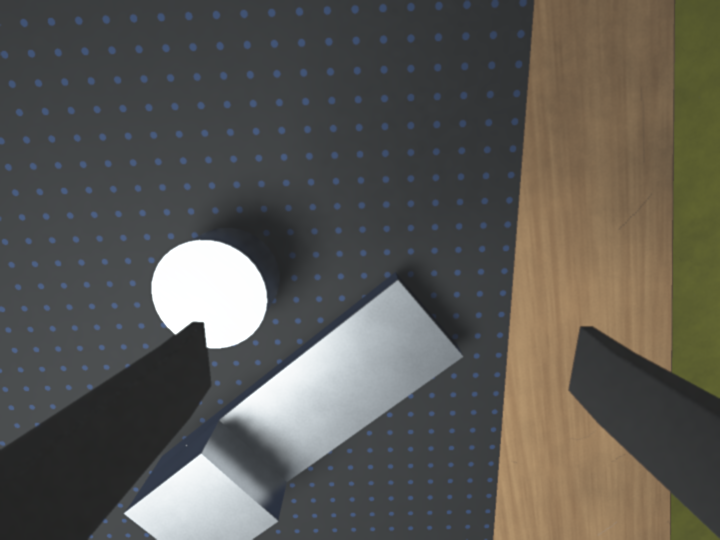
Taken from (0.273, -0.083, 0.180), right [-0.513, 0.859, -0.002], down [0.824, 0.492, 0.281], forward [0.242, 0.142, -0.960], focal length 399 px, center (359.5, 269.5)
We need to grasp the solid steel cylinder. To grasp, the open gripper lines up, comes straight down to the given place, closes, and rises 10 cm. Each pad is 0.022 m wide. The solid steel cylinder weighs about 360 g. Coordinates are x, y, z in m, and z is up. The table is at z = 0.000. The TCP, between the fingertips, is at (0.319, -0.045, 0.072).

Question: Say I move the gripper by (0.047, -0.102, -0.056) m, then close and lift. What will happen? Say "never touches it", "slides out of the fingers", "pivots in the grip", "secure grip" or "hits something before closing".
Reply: hits something before closing
